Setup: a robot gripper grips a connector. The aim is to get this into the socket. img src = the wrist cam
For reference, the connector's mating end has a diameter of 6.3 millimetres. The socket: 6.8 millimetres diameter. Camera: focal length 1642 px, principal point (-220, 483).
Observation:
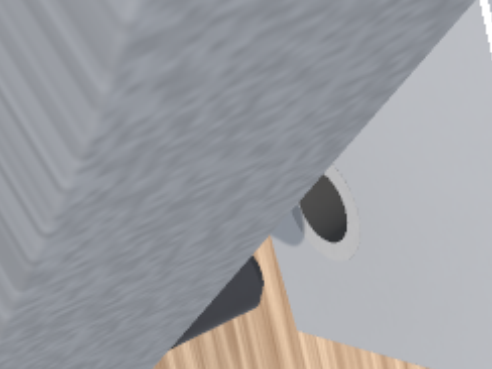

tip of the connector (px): (247, 270)
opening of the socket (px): (321, 205)
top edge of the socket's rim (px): (304, 168)
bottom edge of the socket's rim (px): (339, 241)
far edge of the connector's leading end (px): (237, 275)
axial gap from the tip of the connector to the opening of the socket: 7.5 mm
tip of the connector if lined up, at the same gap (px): (246, 241)
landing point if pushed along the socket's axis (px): (322, 234)

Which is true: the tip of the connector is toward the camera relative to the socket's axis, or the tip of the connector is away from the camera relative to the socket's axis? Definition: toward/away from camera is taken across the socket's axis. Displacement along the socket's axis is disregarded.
away

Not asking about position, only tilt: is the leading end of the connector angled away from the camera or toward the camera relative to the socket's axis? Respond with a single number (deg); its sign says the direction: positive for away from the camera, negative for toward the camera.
0.0
